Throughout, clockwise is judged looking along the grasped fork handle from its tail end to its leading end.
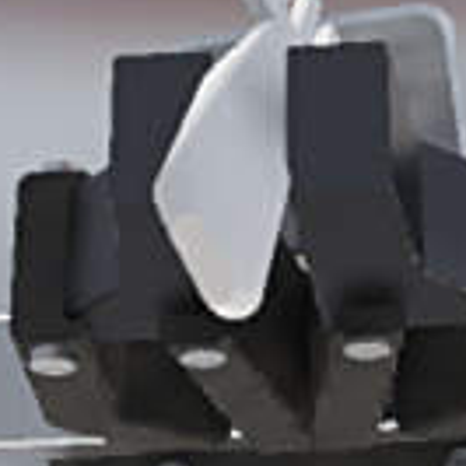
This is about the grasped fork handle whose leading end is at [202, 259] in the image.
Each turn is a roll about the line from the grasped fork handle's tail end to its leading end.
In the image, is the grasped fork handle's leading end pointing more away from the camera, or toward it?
Toward
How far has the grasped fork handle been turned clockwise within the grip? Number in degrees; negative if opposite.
+23
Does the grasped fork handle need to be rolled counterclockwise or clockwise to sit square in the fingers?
Counterclockwise
